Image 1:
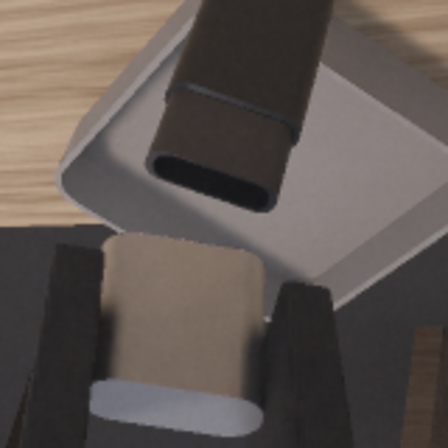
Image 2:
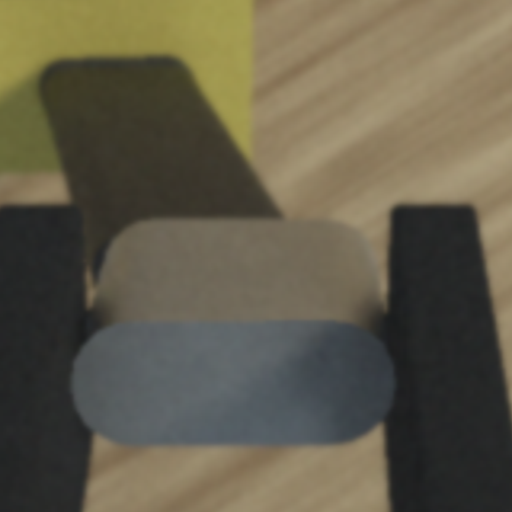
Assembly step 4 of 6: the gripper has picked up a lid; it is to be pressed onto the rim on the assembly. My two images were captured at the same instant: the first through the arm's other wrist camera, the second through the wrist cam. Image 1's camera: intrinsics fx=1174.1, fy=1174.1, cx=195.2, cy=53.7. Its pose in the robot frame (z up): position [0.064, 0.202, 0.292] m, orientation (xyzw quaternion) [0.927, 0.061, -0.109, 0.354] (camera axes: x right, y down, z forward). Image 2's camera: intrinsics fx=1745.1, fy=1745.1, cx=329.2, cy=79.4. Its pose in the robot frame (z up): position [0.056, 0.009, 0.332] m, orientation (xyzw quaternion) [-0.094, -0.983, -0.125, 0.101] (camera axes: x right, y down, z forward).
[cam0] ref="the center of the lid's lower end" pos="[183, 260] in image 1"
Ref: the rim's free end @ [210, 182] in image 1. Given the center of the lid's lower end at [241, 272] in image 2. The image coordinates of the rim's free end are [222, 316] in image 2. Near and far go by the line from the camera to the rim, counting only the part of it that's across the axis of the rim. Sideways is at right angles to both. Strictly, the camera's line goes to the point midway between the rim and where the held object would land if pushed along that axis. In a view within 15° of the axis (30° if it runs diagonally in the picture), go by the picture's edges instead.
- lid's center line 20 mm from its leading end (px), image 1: [174, 382]
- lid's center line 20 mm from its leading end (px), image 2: [235, 363]
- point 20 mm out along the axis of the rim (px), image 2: [262, 402]
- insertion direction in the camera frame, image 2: [-0.22, -0.23, 0.95]
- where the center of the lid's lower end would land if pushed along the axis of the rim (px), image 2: [224, 239]
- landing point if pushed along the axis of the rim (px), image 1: [199, 213]
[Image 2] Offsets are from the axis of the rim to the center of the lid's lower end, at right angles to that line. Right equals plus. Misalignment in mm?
3.3 mm
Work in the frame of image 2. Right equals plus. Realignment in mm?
-3.3 mm
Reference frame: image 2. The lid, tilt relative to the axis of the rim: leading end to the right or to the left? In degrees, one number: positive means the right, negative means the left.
11
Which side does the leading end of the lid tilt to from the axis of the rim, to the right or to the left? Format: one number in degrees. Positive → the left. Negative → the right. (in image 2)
-11
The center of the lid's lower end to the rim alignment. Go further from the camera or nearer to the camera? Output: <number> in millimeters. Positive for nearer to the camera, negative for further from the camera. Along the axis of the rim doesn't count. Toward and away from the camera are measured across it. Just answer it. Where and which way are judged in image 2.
-6.9
